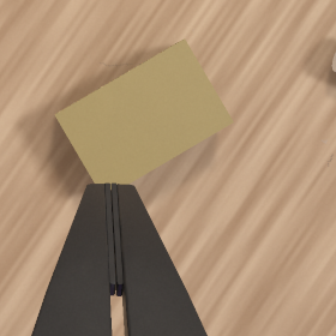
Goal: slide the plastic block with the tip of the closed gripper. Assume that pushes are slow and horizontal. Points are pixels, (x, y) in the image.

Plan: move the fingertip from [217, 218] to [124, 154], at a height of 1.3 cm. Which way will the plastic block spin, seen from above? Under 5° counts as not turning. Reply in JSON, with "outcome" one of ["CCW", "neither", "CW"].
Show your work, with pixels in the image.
In the image, it goes mostly left.
The center of mass is at [140, 117].
The push's line passes below the center of mass.
Pushing left, below the center of mass, turns it clockwise.
Answer: {"outcome": "CW"}
